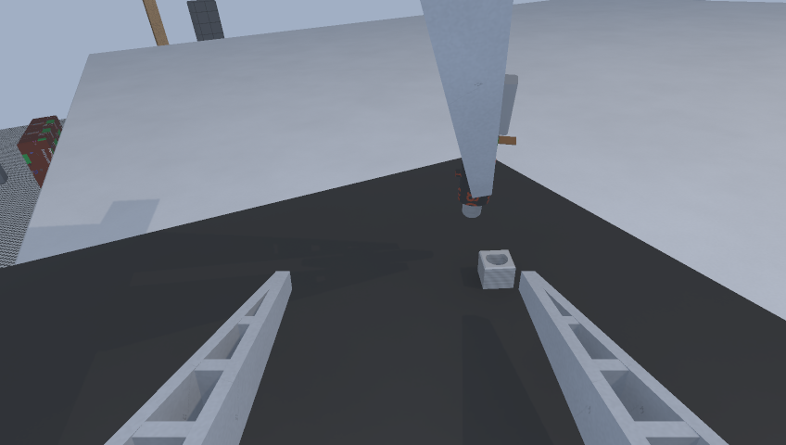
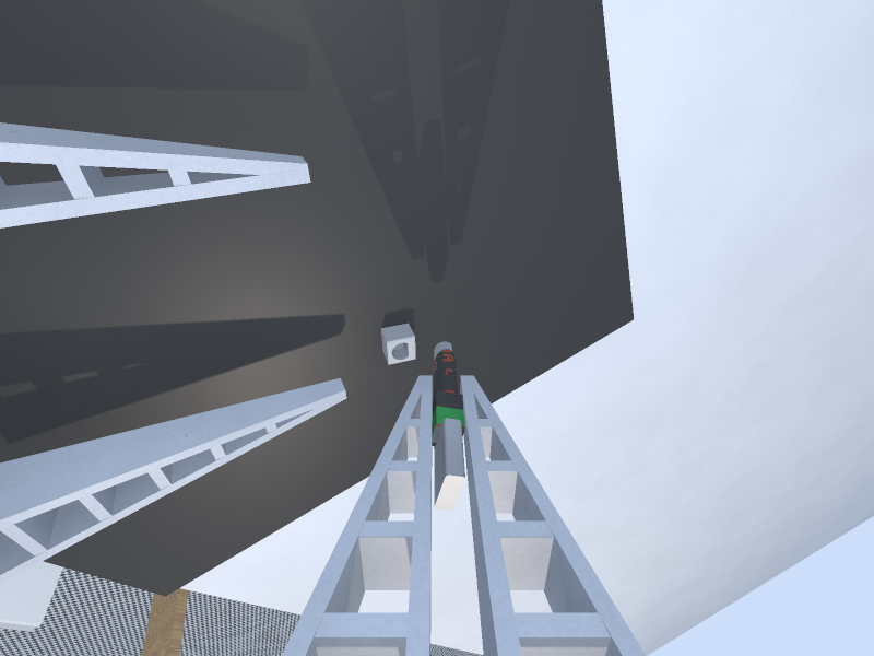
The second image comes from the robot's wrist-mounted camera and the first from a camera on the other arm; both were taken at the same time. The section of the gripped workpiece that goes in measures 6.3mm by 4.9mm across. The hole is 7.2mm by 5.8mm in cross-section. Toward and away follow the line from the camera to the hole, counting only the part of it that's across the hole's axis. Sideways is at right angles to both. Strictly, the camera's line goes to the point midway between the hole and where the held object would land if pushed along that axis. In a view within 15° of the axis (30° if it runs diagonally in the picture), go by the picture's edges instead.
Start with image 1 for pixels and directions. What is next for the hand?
Swing the gripped workpiece's back end 4° to the left and 19° further from the camera, pivoting on its tip. Twist it 11° anticlockwise, as seen from its back end. Move the gripped workpiece 9.5 mm to the right and 8.9 mm nearer to the camera. Then push it straight in.
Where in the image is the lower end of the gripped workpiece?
[471, 211]
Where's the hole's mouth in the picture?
[496, 258]
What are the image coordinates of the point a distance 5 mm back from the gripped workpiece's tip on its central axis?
[472, 201]
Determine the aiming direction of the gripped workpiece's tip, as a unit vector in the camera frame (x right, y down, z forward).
[0.05, 0.63, 0.77]
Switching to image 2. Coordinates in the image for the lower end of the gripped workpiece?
[444, 349]
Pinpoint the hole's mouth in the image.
[402, 351]
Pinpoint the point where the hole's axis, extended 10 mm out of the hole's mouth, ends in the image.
[410, 369]
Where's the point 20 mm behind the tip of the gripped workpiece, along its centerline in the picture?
[445, 394]
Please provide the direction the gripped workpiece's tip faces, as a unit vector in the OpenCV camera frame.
[0.00, -0.58, 0.82]
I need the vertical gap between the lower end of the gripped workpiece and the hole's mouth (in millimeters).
12.1
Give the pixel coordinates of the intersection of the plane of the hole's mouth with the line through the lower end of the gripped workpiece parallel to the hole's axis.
[432, 328]
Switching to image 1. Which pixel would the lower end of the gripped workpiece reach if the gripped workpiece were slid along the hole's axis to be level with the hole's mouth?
[469, 240]
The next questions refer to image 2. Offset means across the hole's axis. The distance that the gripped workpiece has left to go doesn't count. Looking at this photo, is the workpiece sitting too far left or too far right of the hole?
It's sitting too far right.
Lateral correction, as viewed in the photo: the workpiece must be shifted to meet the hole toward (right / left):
Left
